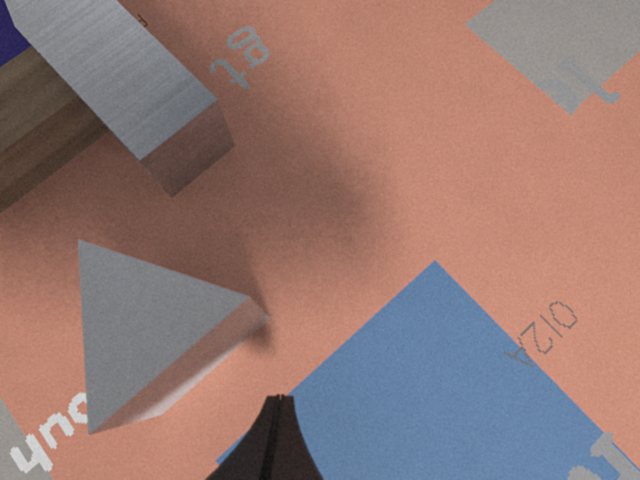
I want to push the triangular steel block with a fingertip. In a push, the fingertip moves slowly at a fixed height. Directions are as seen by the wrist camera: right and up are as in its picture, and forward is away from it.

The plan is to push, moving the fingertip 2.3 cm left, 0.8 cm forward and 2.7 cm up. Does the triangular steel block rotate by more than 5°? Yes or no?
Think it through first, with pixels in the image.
The push goes from [280, 402] to [199, 294].
In the image, it goes mostly up.
The center of mass is at [171, 328]. Projected to the push's height, it's at [182, 331].
The push's line passes right of the center of mass.
Pushing up, right of the center of mass, turns it counterclockwise.
Answer: Yes
